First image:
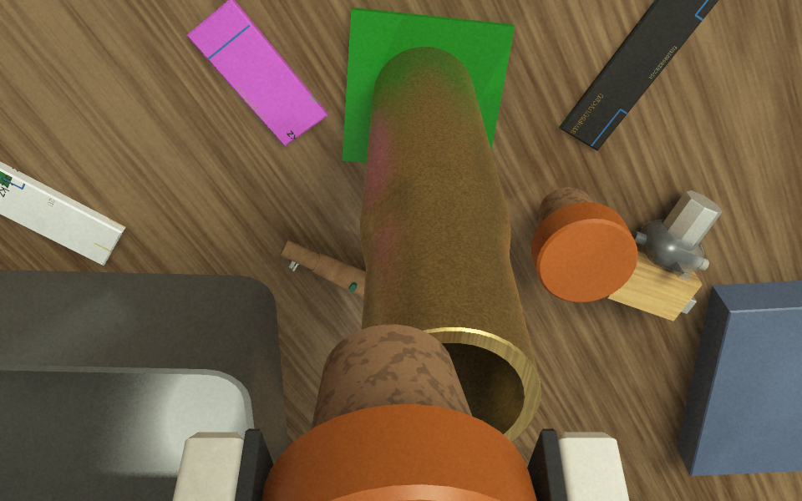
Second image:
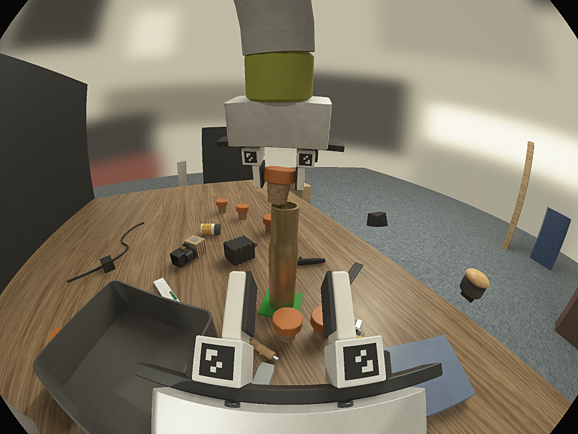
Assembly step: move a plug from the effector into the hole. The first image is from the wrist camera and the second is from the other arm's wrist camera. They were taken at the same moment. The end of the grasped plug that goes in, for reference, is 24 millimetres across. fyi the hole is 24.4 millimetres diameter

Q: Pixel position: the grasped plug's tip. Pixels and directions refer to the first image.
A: (388, 377)

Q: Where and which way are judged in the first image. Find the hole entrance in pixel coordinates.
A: (448, 401)

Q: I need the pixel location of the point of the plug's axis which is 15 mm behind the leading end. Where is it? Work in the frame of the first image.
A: (393, 450)

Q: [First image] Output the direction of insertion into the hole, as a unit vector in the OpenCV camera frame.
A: [0.00, -0.54, 0.84]

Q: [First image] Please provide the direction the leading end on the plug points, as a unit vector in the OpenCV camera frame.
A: [-0.07, -0.51, 0.86]

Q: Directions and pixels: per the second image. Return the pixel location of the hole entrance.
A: (285, 205)

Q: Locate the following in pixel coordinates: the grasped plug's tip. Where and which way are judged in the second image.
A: (277, 201)

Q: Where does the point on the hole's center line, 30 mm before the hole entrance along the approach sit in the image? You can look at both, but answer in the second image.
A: (286, 176)

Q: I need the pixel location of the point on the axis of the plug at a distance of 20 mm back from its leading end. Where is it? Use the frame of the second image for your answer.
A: (278, 183)

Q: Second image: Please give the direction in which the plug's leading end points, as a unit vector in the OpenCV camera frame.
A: [-0.11, 0.93, 0.36]

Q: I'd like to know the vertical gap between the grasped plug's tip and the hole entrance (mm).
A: 1

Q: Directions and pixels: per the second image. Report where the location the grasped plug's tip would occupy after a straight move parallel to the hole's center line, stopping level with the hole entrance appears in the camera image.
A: (277, 202)

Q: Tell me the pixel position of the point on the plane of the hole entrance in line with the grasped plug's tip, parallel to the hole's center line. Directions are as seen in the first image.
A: (388, 373)

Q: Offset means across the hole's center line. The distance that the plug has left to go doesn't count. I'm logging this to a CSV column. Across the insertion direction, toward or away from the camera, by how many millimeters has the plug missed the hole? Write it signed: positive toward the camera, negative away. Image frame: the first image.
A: 6

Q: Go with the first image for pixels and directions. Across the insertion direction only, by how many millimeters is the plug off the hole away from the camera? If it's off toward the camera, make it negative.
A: -6 mm

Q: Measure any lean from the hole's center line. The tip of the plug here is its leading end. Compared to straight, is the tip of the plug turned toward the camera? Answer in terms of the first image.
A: No

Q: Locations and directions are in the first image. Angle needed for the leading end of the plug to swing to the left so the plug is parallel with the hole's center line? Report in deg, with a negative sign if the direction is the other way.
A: -3.9

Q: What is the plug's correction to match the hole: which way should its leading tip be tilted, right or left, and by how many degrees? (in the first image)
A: Right, 3.9 degrees
